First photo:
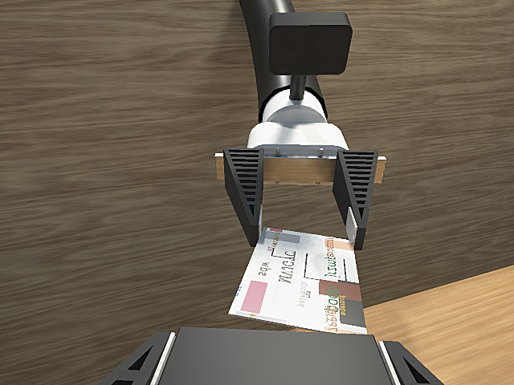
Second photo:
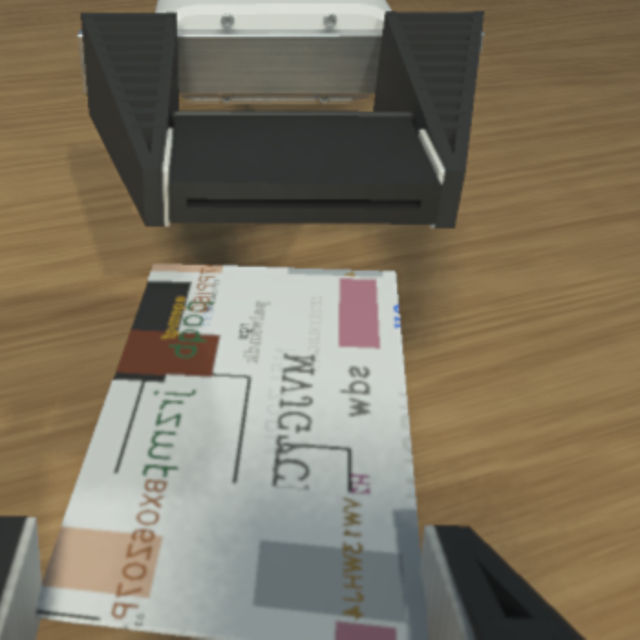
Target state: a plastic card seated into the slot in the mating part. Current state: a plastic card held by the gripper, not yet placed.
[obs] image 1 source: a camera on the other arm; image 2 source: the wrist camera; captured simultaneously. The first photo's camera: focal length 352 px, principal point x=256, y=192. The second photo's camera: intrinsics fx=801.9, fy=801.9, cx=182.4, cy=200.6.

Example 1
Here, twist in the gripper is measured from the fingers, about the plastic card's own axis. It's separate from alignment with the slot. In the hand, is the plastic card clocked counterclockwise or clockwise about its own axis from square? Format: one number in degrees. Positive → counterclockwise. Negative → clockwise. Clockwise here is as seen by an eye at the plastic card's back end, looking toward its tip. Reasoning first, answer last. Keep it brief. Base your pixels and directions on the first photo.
Across its tip, its midline runs from x=231, y=315 to x=364, y=340
Square in the fingers, that would run from x=231, y=318 to x=364, y=336
So it's rolled about 4° counterclockwise
Answer: 4

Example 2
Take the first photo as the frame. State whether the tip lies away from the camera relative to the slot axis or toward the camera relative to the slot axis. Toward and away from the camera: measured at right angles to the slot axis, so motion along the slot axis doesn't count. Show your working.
The first photo: tip at x=296, y=327, slot at x=275, y=344
The second photo: tip at x=271, y=268, slot at x=302, y=203
Let g be the gap along the axis, d the offset away from the first photo's camera, and s the offset to the right in the first photo
s ≈ 7.8 mm
In the first photo it looks 6.3 mm out along the axis: 0.66 g - 0.75 d + 0.03 s = 6.3
In the second photo it looks 13.1 mm out along the axis: 0.53 g + 0.81 d - 0.24 s = 13.1
Solving: g = 17.3 mm, d = 7.2 mm
Answer: away

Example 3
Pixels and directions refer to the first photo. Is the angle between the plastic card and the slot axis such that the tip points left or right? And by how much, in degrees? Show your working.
Tip at x=296, y=327
50 mm back along its center line: x=303, y=263
If it were straight, that would be at x=290, y=262
The difference has a component of 13.1 px right
At about 1.93 px/mm, that's 13.1 / 1.93 = 6.8 mm
Its back end leans asin(6.8 / 50) = 8° that way, so its tip points left
Answer: left, 8 degrees

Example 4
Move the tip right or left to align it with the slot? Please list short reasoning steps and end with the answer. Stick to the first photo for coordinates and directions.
Tip at x=296, y=327, slot at x=275, y=344
Gap along the axis ≈ 17.2 mm
Pushed straight in, it lands at x=298, y=361
Its miss has a component of 23.1 px right
Scale that way ≈ 2.98 px/mm
Offset = 23.1 / 2.98 = 7.8 mm
Answer: left

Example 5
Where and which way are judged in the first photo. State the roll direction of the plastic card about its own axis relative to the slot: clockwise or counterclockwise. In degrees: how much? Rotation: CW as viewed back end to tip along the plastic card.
counterclockwise, 4 degrees

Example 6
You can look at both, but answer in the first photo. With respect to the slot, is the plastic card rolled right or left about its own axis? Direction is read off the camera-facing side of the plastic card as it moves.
right
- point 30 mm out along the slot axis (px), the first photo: x=274, y=292
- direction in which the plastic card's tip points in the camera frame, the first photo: [-0.18, 0.31, -0.93]
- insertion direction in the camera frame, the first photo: [-0.05, 0.31, -0.95]
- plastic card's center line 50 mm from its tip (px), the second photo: x=248, y=436
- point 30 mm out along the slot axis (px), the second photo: x=316, y=280
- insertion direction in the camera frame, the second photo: [0.04, -0.52, 0.85]
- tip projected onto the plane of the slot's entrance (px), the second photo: x=267, y=226

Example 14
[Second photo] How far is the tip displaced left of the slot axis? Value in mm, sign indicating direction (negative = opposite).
9.2

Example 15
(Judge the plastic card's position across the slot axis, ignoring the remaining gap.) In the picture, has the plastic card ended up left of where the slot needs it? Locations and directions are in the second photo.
Yes
